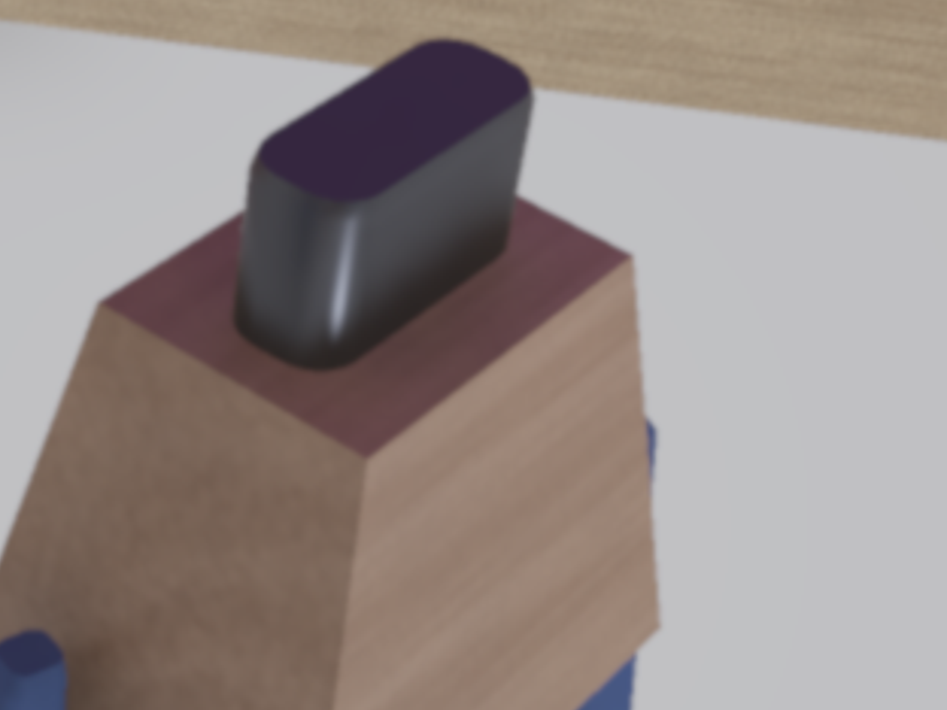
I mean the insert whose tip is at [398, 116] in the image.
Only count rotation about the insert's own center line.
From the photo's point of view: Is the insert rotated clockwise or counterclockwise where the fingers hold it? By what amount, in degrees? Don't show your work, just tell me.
counterclockwise, 16 deg
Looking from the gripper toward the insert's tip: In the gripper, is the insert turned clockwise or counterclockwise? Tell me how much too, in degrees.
clockwise, 16 deg
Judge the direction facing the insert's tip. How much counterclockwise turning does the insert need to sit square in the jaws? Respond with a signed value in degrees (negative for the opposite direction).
-16
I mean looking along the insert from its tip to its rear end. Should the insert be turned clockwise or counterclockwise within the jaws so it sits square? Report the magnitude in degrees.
clockwise, 16 deg
